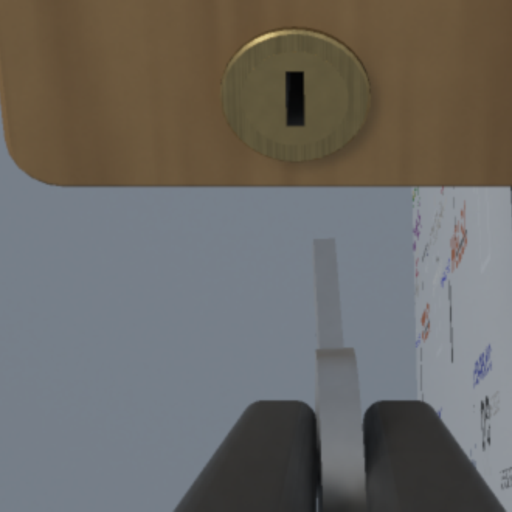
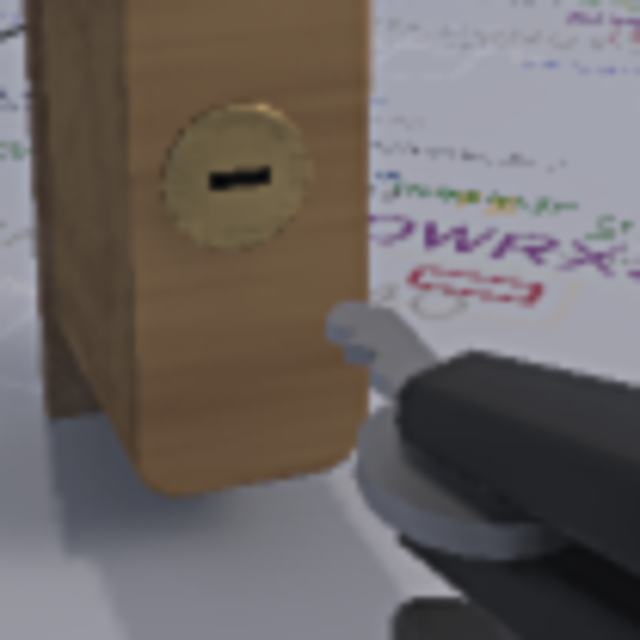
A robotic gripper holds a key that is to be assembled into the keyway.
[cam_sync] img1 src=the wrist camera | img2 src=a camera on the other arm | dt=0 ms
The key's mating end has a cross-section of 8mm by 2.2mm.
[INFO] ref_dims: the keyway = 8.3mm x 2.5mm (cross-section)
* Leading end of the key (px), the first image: (323,252)
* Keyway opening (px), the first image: (295,99)
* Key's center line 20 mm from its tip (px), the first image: (332,388)
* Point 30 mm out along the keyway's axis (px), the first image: (286,235)
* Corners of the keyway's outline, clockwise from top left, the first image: (285,71), (304,71), (304,126), (286,126)
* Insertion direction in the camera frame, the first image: [0.00, -0.39, 0.92]
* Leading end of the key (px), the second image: (348,311)
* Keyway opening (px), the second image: (239,179)
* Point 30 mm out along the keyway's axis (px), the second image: (325,262)
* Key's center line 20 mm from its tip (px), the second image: (426,402)
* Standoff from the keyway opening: 34.5 mm
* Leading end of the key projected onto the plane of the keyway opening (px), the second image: (246,208)
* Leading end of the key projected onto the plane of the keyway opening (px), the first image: (326,92)

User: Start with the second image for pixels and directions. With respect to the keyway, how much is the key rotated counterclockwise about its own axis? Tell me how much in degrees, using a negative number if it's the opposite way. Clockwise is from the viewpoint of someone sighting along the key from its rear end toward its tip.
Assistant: 0

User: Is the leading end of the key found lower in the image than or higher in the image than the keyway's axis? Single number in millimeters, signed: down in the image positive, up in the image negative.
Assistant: +4.1

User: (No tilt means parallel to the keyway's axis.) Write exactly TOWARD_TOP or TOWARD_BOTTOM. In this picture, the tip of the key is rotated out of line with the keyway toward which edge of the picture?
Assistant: TOWARD_TOP

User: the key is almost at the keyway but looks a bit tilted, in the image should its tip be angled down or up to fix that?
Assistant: its tip should be angled down.
